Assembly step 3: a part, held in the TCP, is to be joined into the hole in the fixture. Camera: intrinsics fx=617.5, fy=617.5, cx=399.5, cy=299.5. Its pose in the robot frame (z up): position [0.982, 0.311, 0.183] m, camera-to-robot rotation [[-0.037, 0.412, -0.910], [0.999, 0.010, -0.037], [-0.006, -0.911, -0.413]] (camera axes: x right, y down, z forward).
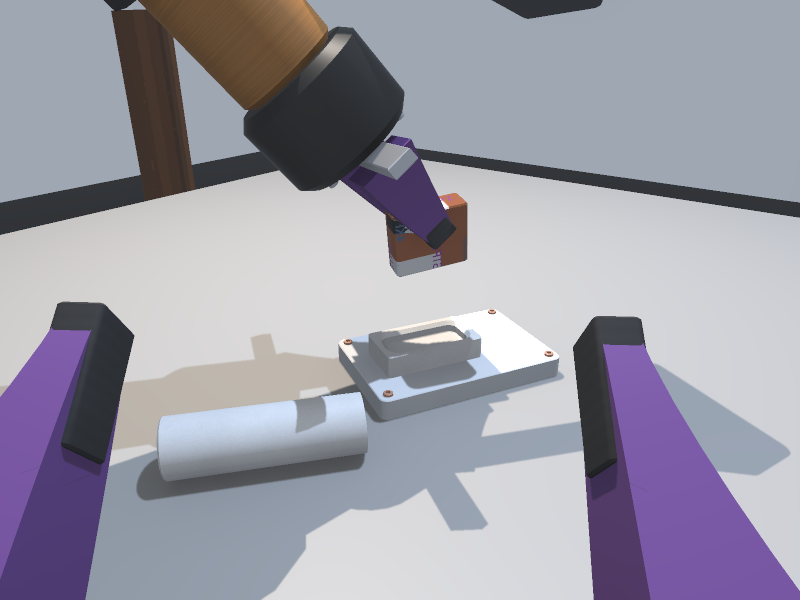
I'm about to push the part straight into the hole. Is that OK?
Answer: Not yet. Tilt the part's back end 3° right and 10° away from the camera, pivoting on its lower end. Turn it 5° counterclockwise, as seen from its back end. Shift the part 6.7 mm toward the camera. Then push it straight in.

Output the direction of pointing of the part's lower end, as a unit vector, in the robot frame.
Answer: [-0.18, 0.06, -0.98]

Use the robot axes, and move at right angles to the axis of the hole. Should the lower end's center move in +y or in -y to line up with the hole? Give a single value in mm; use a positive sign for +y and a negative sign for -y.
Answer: -1.8

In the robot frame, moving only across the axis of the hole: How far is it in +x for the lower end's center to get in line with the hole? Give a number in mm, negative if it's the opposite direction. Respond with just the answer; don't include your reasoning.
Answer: 6.7

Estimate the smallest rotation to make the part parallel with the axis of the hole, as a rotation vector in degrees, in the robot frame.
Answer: [-3, -10, 0]

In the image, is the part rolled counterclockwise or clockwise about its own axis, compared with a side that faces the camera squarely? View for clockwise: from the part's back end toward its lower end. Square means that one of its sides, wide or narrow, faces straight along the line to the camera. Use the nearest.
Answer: Counterclockwise

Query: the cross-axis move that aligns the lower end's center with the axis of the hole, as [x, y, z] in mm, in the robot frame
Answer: [6.7, -1.8, 0.0]
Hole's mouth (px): [424, 335]
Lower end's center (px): [428, 262]
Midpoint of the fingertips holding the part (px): [433, 232]
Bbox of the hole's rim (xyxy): [379, 320, 470, 352]
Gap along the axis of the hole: 40.8 mm
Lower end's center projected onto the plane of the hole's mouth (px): [427, 330]
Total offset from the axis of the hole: 7.0 mm
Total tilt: 11°
